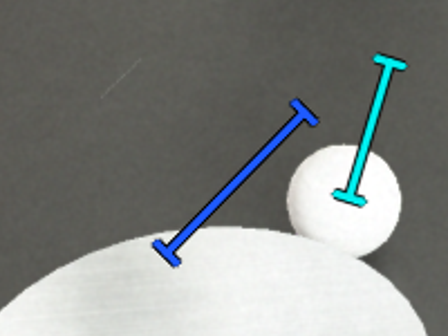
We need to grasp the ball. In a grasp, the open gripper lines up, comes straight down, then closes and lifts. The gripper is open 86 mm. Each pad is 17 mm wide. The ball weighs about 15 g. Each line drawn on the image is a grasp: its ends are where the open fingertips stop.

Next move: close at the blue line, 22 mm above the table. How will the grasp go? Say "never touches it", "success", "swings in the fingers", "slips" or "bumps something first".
never touches it
